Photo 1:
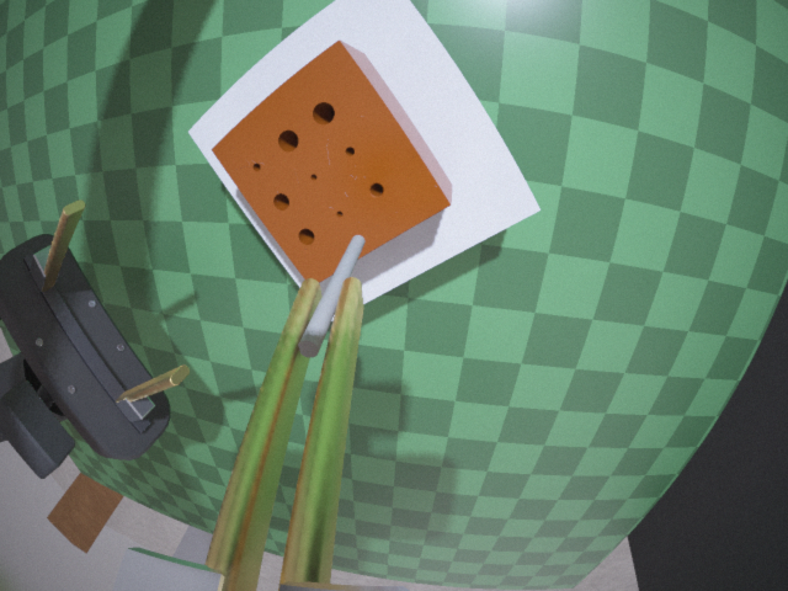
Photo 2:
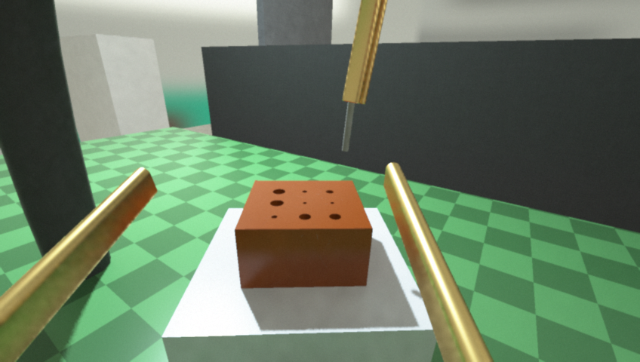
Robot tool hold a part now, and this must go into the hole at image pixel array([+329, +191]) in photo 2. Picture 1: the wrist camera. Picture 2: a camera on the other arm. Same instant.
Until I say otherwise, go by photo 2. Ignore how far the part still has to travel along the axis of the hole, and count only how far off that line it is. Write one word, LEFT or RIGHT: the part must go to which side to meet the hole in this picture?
LEFT
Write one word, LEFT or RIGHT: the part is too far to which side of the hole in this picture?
RIGHT
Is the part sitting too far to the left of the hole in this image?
No
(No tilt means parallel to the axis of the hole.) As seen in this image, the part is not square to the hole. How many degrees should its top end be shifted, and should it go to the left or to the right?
3.7 degrees, to the left
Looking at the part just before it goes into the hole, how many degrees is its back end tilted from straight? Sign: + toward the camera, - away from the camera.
-1.8°
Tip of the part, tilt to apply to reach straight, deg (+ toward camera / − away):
-1.8°
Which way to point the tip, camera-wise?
Away from the camera.
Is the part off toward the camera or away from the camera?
toward the camera
